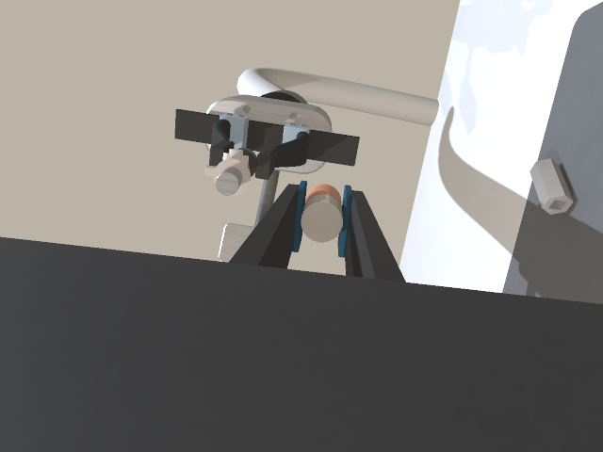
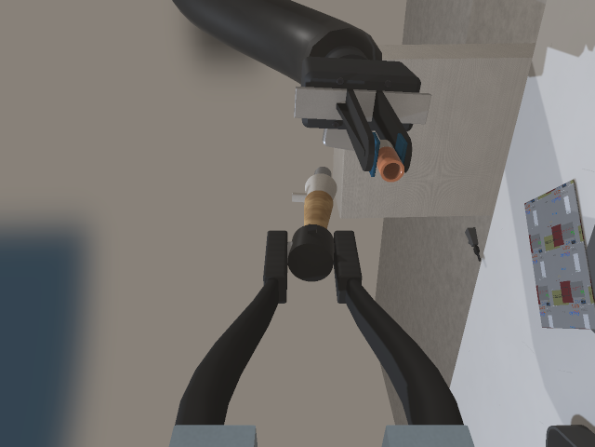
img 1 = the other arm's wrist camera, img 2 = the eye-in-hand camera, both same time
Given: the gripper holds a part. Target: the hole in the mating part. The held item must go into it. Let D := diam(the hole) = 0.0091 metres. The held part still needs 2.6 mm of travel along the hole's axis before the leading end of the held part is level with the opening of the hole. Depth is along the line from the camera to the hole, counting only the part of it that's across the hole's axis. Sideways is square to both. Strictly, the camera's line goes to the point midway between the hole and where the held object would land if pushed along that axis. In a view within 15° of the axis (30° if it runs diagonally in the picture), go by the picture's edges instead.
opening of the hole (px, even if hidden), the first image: (324, 201)
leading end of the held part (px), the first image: (227, 184)
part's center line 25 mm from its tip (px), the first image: (233, 175)
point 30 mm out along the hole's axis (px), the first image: (325, 186)
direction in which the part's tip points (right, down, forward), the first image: [0.06, 0.24, -0.97]
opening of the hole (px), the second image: (392, 171)
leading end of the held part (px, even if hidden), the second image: (322, 174)
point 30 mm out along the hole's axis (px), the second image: (406, 199)
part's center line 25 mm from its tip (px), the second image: (319, 195)
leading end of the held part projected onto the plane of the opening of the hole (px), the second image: (322, 172)
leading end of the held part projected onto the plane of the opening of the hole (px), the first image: (225, 185)
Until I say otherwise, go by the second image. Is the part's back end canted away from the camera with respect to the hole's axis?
no
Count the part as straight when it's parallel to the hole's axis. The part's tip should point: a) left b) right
a
